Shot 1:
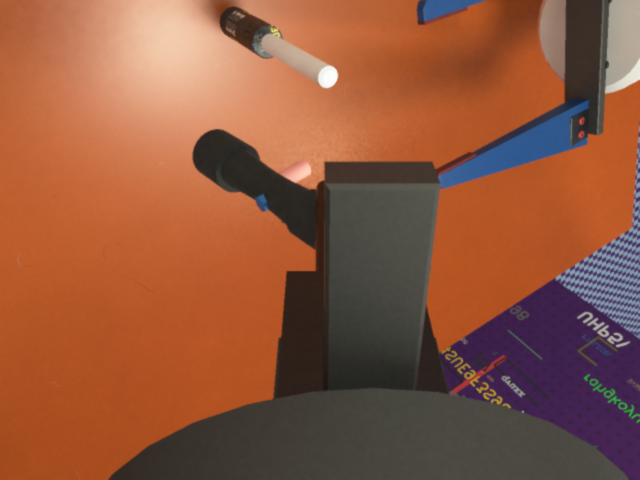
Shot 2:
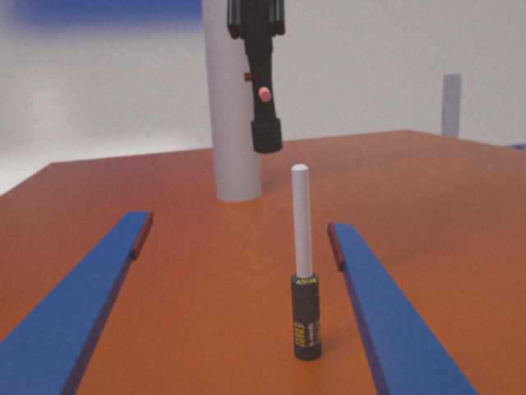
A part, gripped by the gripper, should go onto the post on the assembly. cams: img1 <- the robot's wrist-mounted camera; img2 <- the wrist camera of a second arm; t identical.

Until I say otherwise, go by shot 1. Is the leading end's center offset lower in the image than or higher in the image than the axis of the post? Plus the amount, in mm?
Lower, 20.3 mm
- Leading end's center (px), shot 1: [214, 152]
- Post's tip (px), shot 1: [329, 78]
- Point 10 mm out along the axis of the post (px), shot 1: [342, 85]
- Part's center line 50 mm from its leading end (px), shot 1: [295, 205]
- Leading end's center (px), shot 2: [268, 148]
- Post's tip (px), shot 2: [299, 165]
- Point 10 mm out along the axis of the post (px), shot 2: [298, 145]
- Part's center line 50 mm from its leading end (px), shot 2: [260, 64]
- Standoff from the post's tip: 1.9 mm
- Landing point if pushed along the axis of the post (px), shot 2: [268, 151]
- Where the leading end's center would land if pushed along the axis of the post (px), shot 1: [212, 150]
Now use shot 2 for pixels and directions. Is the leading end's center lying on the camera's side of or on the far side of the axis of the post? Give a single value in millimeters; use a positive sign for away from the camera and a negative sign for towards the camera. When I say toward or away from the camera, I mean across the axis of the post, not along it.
49.9
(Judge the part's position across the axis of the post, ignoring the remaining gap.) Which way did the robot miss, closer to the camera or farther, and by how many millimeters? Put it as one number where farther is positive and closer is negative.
+49.9 mm
